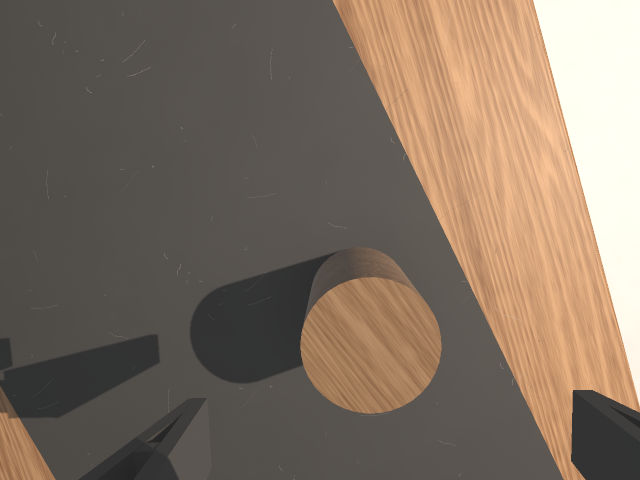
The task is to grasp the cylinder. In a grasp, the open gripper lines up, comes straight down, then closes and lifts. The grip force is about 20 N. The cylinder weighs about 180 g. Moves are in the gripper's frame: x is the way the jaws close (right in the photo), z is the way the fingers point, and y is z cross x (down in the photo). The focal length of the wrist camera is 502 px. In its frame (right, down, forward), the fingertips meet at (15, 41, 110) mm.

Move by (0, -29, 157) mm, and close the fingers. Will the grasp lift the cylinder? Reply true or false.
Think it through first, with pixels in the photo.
Open fingertips: (280, 232) and (432, 227)
Their height above the table: 55 mm
Way in: clear.
Between the pads: nothing. They close 8 mm to the side of it.
Answer: false
